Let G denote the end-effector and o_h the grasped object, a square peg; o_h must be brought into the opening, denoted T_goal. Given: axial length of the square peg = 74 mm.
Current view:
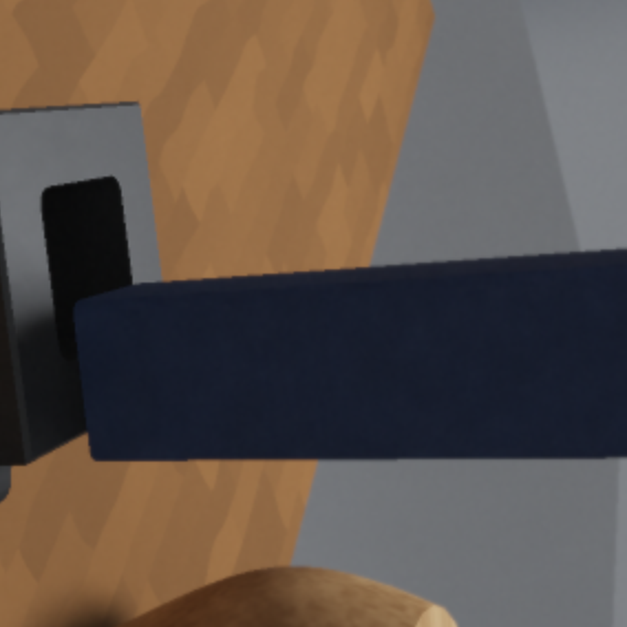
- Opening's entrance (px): (91,264)
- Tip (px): (118,368)
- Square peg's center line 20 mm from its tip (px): (353,359)
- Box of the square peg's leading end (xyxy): [72, 281, 160, 464]
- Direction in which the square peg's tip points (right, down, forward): [-0.89, 0.08, 0.44]
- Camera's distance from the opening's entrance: 10.7 cm
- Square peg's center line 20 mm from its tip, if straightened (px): (353,359)
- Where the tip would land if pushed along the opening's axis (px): (110,368)
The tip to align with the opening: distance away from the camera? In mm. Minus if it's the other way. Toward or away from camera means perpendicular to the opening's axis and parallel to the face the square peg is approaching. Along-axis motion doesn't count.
-2
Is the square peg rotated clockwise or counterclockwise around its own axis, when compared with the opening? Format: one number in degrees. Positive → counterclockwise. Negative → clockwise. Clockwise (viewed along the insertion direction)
-1
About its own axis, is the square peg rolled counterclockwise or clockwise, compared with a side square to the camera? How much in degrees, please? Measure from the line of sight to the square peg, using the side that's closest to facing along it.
9° counterclockwise
